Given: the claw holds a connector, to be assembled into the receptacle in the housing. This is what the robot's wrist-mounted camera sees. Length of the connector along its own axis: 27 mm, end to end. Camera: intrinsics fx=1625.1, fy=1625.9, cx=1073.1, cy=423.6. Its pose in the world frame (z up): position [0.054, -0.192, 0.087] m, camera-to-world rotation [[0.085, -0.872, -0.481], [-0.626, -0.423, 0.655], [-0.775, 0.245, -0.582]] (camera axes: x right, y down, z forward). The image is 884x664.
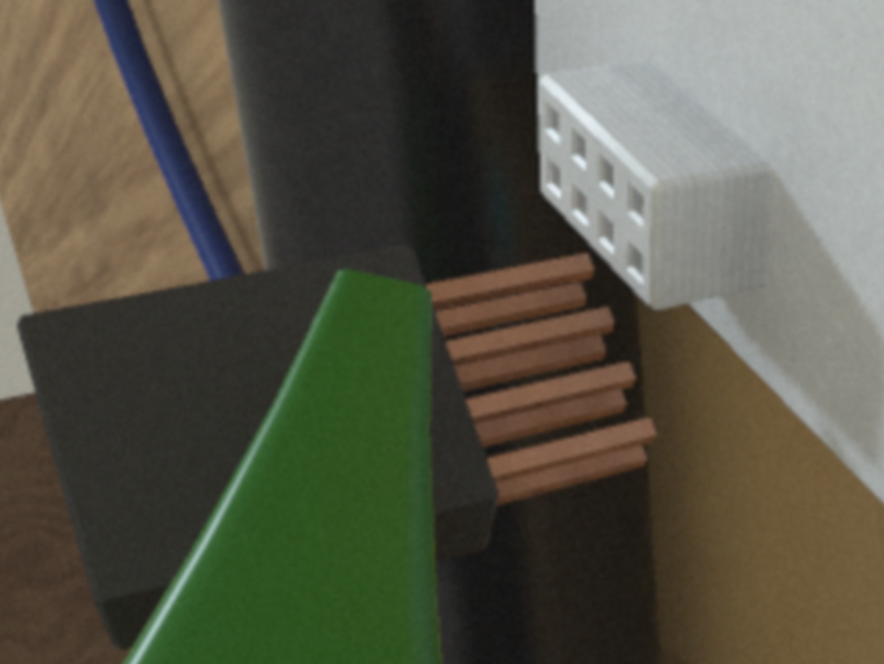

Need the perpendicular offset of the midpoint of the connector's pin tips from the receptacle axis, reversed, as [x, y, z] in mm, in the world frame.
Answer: [9.0, 3.3, 0.0]

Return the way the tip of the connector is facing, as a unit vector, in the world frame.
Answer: [0.05, -0.10, -0.99]

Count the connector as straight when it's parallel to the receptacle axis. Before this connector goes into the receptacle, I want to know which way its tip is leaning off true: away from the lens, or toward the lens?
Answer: Toward the lens

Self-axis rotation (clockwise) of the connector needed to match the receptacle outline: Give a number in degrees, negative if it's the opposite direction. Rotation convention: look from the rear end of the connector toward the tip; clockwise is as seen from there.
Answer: -31

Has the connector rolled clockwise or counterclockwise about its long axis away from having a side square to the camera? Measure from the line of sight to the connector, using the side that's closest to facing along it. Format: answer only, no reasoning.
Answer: Counterclockwise

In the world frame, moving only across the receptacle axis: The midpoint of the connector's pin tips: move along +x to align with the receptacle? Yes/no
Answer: Yes

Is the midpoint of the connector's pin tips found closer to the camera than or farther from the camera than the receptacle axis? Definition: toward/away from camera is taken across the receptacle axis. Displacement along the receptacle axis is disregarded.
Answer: Farther

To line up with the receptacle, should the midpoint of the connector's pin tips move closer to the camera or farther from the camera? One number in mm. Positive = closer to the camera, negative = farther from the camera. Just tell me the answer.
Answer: 0.9

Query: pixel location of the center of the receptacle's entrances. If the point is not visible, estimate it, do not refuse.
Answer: (592, 190)

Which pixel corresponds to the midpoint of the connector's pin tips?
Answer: (615, 360)

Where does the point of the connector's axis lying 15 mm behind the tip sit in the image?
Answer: (336, 424)

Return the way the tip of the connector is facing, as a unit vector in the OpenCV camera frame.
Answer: [0.84, -0.25, 0.49]

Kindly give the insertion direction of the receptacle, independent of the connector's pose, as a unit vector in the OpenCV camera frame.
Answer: [0.78, -0.25, 0.58]

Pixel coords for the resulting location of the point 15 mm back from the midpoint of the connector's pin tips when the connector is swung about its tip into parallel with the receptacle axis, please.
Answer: (342, 424)

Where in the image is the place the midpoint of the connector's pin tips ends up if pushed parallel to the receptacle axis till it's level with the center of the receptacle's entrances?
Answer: (626, 357)
